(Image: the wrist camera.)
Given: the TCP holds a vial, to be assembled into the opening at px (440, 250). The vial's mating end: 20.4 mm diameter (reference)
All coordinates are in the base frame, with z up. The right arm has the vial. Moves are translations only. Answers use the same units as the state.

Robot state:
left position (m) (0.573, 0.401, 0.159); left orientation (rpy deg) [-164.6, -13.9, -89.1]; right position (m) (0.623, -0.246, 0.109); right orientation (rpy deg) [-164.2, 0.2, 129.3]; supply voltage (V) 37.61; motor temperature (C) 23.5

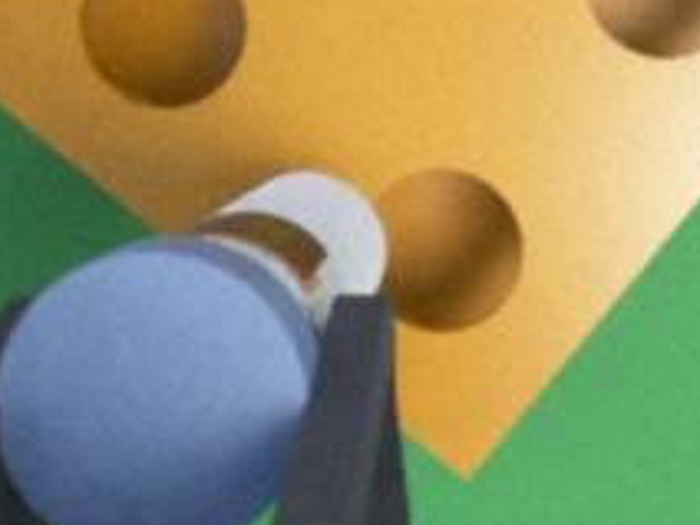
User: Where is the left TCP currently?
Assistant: (0.573, 0.401, 0.159)
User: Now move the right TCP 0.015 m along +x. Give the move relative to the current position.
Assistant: (0.015, 0.000, 0.000)
